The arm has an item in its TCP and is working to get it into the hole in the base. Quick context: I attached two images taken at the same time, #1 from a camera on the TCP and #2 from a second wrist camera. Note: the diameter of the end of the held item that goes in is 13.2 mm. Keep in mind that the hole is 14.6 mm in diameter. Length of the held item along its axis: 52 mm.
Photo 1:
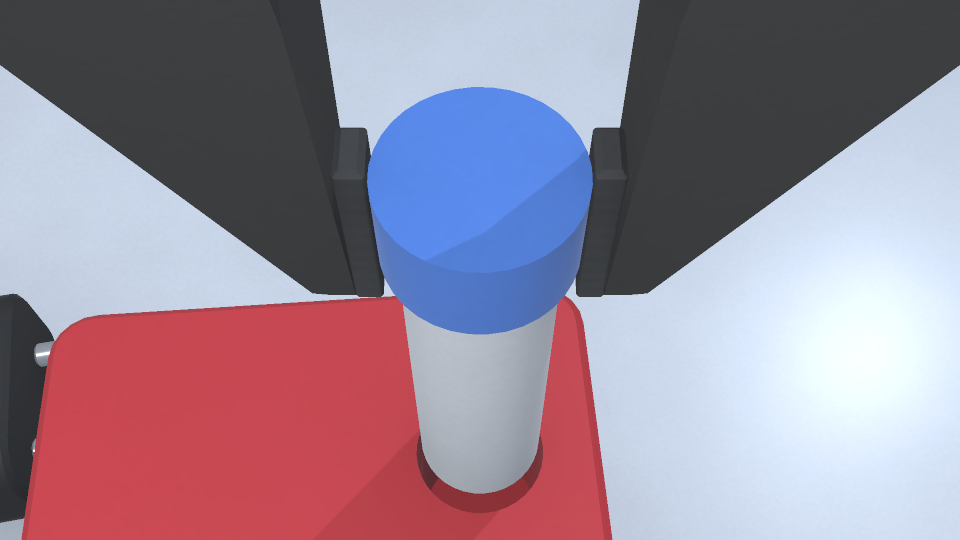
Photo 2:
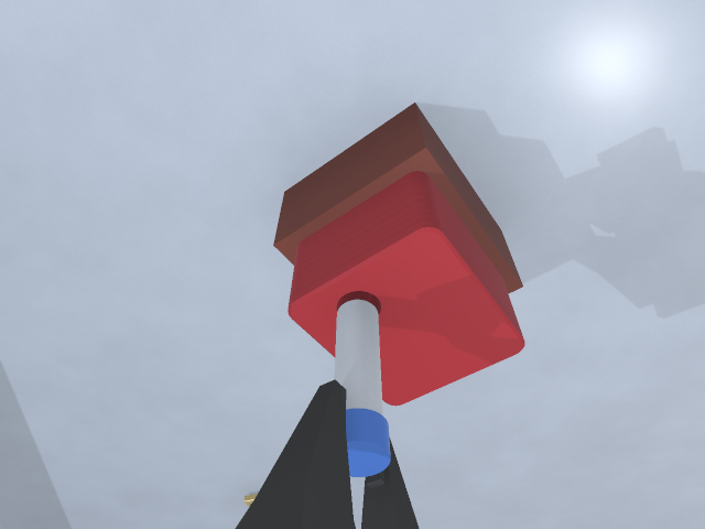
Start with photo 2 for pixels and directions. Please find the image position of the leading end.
(357, 313)
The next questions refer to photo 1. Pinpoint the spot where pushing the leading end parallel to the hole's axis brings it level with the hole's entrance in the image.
(480, 446)
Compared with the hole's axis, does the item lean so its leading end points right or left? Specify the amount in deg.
0°
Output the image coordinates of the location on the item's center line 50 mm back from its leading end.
(479, 192)
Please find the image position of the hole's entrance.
(479, 450)
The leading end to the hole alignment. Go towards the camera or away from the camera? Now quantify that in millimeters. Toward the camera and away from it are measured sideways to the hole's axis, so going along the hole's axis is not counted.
towards, 1 mm
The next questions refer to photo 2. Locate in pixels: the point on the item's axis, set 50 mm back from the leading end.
(358, 451)
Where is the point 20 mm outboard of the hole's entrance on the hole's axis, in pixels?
(359, 354)
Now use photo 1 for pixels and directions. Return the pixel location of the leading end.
(479, 439)
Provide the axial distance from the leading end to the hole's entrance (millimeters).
2 mm
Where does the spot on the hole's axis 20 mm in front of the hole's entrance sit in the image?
(478, 380)
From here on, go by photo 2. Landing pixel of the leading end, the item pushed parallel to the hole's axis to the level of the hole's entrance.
(357, 308)
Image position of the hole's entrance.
(359, 307)
